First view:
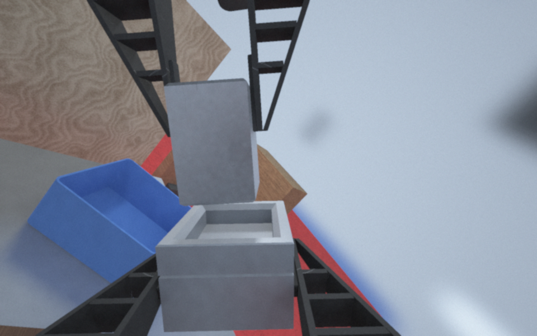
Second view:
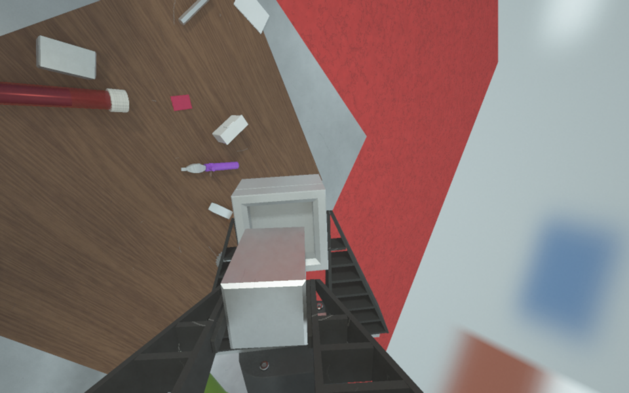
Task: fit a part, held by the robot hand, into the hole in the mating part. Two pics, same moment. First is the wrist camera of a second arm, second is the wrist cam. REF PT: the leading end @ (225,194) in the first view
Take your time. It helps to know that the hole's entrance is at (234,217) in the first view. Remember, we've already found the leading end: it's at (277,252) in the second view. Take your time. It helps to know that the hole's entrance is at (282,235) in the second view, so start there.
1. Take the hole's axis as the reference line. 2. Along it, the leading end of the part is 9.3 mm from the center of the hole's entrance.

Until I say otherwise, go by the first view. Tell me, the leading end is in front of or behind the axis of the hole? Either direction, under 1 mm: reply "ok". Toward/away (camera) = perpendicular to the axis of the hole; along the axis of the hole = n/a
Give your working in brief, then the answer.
The first view: leading end at (225,194), hole at (234,217)
The second view: leading end at (277,252), hole at (282,235)
Let g be the gap along the axis, d the offset away from the first view's camera, and s the offset to the right in the first view
s ≈ -2.6 mm
In the first view it looks 7.9 mm out along the axis: 0.93 g + 0.37 d + 0.01 s = 7.9
In the second view it looks 6.5 mm out along the axis: 0.45 g - 0.86 d - 0.25 s = 6.5
Solving: g = 9.3 mm, d = -1.9 mm
=> In front
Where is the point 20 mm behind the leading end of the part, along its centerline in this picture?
(219,134)
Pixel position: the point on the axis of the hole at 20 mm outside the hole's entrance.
(231,161)
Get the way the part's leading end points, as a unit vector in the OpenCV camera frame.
[0.06, 0.98, 0.17]
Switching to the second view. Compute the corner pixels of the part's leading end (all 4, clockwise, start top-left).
(248,229), (301,227), (303,273), (253,275)
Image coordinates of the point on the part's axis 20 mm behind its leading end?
(271,284)
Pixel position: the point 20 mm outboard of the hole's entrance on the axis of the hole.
(281,261)
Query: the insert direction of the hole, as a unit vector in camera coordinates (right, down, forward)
[-0.09, -0.31, 0.94]
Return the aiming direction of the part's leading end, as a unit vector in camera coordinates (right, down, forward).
[-0.05, -0.32, 0.95]
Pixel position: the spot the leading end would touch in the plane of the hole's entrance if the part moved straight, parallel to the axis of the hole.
(277,241)
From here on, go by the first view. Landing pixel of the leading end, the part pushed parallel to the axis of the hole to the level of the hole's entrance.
(226,220)
